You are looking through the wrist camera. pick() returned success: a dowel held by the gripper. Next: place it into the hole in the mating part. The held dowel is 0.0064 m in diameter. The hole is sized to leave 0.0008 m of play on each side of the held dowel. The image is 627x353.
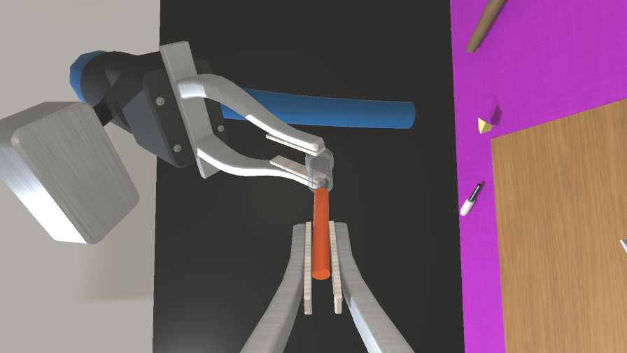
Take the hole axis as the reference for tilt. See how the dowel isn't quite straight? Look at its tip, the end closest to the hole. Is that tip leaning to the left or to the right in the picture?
Right
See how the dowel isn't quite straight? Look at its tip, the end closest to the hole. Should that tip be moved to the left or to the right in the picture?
Left
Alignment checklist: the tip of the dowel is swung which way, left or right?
right
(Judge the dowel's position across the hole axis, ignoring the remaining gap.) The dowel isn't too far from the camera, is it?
Yes, it is.
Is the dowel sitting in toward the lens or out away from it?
out
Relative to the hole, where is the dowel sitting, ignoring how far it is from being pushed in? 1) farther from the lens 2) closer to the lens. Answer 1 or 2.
1
